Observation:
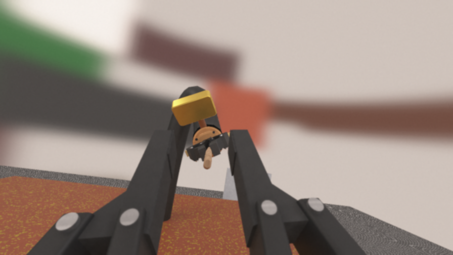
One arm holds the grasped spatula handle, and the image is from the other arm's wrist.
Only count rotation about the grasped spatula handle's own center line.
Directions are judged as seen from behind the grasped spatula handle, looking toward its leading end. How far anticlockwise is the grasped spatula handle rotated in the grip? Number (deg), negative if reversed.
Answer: 32
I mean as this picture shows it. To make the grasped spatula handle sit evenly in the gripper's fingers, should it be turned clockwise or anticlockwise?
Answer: Anticlockwise
